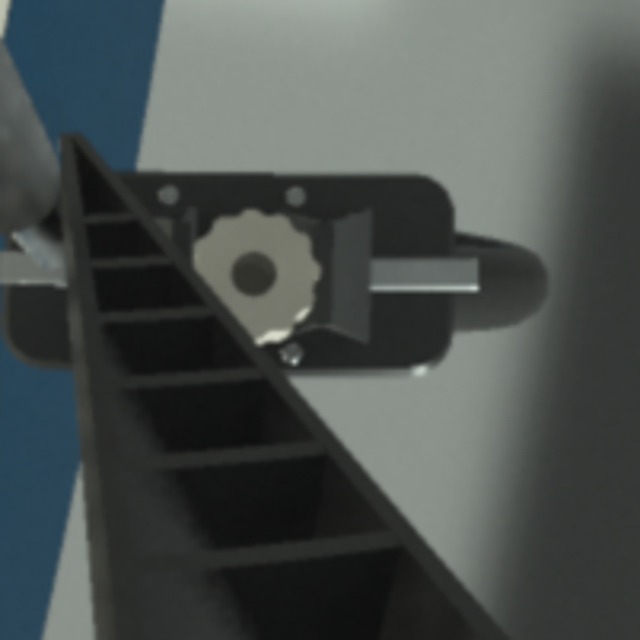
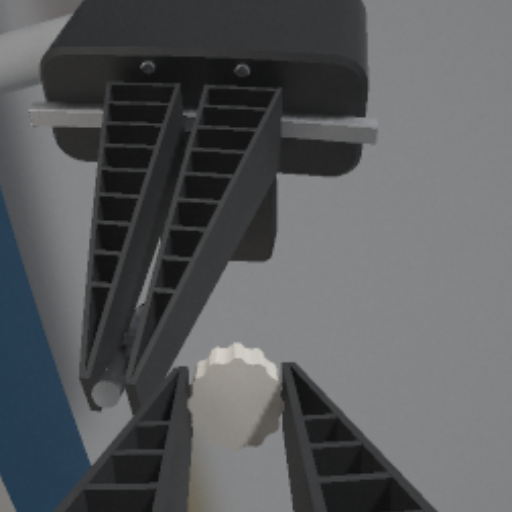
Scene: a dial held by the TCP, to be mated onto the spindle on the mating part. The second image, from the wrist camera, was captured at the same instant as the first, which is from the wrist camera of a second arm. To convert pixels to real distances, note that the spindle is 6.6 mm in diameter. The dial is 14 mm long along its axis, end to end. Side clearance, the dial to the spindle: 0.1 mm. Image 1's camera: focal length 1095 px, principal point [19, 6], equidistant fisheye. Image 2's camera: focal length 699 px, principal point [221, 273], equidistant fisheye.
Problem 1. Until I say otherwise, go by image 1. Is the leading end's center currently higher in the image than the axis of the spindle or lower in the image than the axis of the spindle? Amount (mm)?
Lower, 5 mm
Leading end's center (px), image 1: [253, 274]
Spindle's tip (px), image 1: [51, 246]
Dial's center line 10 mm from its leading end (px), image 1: [250, 284]
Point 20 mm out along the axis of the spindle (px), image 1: [66, 268]
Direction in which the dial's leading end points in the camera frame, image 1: [-0.15, -0.39, -0.91]
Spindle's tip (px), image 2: [105, 394]
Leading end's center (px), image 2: [235, 386]
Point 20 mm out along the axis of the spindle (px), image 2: [89, 422]
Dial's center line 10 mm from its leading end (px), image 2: [236, 400]
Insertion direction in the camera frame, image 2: [0.01, -0.12, 0.99]
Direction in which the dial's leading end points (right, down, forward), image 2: [0.01, -0.12, 0.99]
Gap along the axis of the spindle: 5 mm
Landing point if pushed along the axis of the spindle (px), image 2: [235, 380]
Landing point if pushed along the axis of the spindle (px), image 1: [255, 268]
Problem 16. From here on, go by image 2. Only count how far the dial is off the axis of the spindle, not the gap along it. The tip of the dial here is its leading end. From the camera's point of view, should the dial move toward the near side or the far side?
Toward the far side.
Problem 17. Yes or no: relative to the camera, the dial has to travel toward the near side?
No
